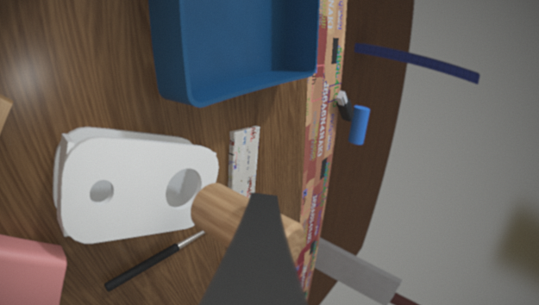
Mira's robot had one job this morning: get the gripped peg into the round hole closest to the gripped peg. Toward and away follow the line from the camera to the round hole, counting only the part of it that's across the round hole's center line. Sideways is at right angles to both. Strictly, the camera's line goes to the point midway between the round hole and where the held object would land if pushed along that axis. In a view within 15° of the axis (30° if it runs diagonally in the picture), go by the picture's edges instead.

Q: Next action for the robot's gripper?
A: It's lined up and straight, so guide it straight in.
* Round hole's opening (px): (184, 189)
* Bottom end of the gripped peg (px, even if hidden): (207, 204)
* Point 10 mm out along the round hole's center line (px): (194, 196)
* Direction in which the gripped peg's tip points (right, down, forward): [-0.77, -0.36, 0.52]
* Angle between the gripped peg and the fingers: 52°
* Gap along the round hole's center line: 22 mm
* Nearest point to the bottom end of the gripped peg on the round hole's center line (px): (207, 204)
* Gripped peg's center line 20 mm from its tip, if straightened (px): (234, 221)
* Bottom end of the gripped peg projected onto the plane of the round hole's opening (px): (184, 189)
